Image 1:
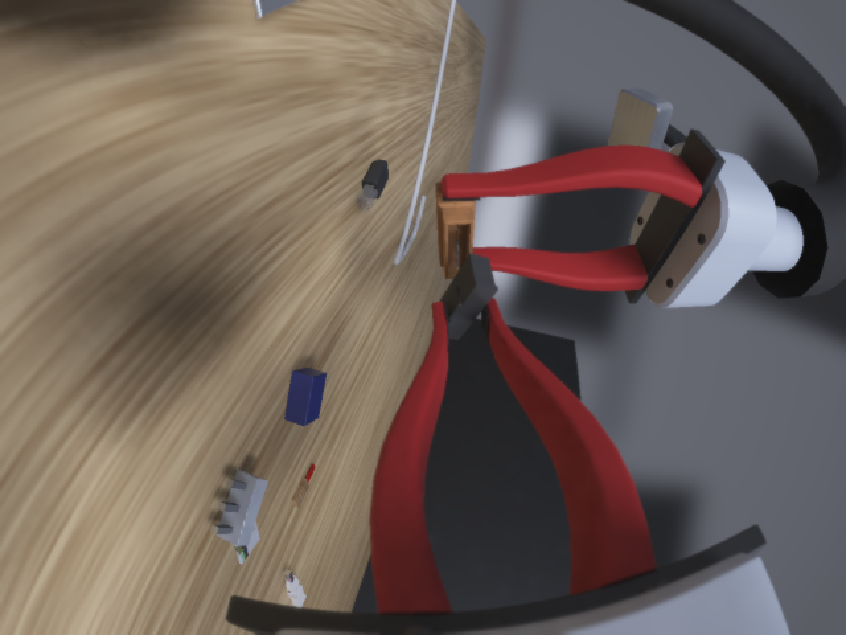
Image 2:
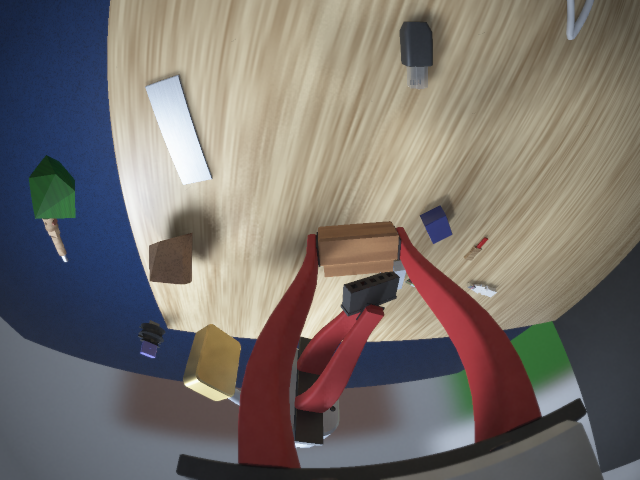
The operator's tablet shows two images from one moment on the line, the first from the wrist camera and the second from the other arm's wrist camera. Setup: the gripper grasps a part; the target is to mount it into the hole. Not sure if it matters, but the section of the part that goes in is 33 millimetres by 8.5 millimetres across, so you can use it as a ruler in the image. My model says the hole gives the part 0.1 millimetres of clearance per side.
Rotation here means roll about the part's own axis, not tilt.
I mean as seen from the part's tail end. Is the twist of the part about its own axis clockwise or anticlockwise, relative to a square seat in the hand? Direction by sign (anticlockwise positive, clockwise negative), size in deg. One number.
-24
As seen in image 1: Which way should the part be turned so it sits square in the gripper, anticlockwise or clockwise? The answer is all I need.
Anticlockwise
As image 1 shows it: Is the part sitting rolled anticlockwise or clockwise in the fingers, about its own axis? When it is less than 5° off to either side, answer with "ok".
Clockwise
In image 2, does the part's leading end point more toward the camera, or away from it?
Toward
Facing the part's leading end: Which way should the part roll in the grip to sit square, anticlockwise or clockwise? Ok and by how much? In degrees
Clockwise, 24°
